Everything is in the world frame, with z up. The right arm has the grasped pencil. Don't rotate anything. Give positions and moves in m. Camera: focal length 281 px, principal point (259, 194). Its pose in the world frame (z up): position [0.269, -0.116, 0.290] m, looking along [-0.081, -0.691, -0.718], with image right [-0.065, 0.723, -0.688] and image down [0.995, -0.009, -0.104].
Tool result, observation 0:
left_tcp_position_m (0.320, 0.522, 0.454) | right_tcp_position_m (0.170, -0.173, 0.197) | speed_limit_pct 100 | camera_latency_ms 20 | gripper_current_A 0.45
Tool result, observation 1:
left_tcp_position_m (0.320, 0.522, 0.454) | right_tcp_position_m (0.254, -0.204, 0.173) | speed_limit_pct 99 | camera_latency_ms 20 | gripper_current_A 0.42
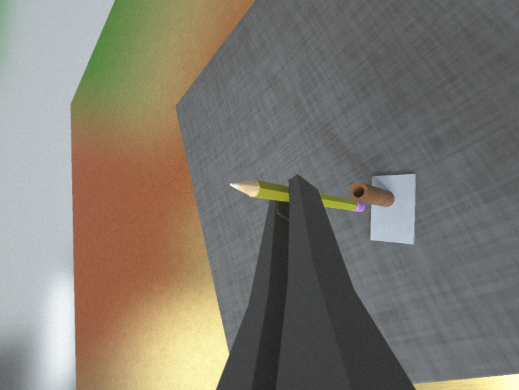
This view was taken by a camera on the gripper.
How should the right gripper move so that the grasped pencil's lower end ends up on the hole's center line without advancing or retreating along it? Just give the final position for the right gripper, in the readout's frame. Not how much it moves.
(0.240, -0.215, 0.173)
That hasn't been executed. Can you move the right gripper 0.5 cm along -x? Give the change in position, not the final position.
(-0.005, 0.000, 0.000)
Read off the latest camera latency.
20 ms
